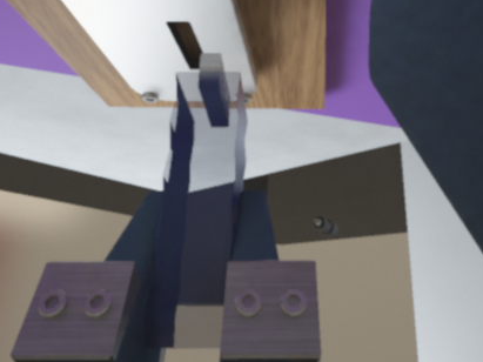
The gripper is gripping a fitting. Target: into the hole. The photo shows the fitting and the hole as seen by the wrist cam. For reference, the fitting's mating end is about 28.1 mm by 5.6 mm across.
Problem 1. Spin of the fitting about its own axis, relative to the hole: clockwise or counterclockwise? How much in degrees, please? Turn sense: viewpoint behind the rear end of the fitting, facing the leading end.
Clockwise, 4°

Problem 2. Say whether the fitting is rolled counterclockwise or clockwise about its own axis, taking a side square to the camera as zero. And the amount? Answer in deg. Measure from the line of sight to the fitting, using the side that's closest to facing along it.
Counterclockwise, 9°

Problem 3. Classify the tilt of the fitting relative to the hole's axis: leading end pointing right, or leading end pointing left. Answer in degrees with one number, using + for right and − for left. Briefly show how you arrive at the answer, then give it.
Leading end at (217, 76)
50 mm back along its center line: (203, 253)
If it were straight, that would be at (195, 253)
The difference has a component of 8.0 px right
At about 4.04 px/mm, that's 8.0 / 4.04 = 2.0 mm
Its rear end leans asin(2.0 / 50) = 2° that way, so its leading end points left
Answer: -2

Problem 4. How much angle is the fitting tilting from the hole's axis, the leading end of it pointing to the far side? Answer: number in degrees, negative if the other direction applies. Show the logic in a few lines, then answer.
If it were straight, the fitting would be seen about 64° from end-on
It's seen about 61° from end-on
Its rear end leans 64 - 61 = 3° to the near side, so its leading end points to the far side
Answer: 3

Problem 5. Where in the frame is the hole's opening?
(189, 47)

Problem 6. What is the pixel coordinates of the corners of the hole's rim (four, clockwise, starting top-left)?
(164, 21), (189, 21), (211, 70), (189, 69)
